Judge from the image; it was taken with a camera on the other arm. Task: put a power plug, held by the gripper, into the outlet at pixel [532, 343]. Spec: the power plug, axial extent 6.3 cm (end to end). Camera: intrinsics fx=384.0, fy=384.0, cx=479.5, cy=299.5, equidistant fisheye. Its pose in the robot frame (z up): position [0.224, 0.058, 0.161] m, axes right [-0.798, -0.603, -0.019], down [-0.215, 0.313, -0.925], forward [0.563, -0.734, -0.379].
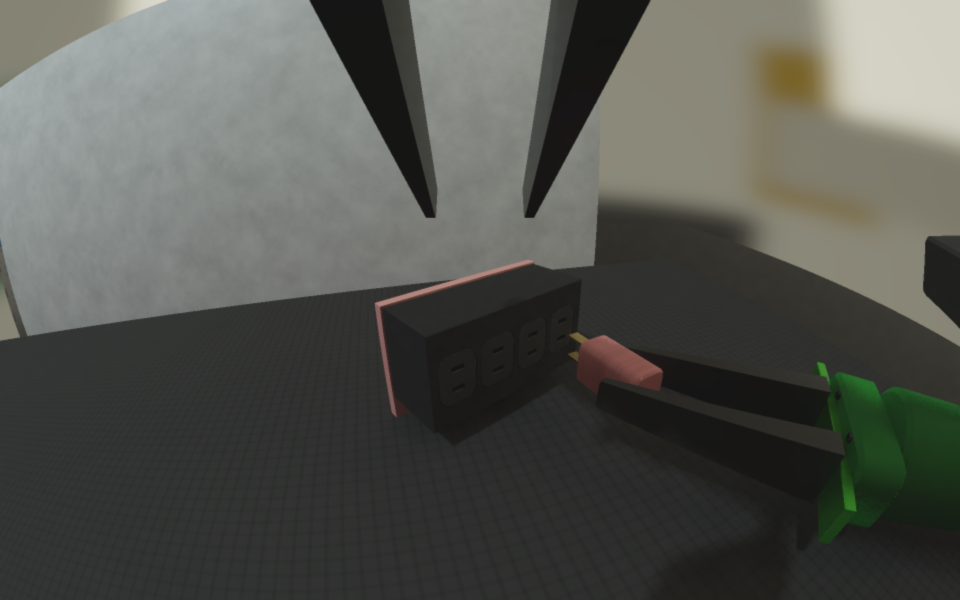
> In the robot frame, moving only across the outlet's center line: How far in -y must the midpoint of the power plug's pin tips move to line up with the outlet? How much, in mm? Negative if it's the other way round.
-9
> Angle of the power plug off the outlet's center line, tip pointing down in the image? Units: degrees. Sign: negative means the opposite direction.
-8
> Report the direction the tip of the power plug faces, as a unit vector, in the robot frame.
[0.88, -0.48, -0.02]
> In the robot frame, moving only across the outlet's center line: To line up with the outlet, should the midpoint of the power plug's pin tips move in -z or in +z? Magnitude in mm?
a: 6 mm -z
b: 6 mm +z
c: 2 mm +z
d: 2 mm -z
a
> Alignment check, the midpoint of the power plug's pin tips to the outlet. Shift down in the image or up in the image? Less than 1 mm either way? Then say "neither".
Down
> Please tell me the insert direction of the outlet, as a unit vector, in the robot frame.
[0.97, -0.23, 0.00]
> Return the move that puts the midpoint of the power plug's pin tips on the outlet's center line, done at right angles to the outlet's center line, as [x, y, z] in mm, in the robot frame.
[2.0, 8.6, -5.8]
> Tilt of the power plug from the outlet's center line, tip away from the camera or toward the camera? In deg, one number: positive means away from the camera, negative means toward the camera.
14
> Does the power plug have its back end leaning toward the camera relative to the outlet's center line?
Yes
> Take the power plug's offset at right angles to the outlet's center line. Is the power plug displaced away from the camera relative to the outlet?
Yes
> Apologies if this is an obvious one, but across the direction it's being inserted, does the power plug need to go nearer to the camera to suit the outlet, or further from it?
nearer
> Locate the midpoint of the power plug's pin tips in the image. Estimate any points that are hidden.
[572, 344]
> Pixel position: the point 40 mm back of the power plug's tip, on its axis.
[616, 375]
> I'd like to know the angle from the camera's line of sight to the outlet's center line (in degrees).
54 degrees
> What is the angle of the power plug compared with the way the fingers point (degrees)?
30 degrees
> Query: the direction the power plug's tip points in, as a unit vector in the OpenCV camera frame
[-0.41, -0.32, 0.86]
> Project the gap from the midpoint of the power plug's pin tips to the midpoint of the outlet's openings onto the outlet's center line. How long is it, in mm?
24 mm
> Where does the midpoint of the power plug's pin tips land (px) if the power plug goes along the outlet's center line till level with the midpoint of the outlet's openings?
[542, 331]
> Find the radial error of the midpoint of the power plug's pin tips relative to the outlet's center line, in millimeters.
11 mm
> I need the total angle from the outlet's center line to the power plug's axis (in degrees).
16 degrees
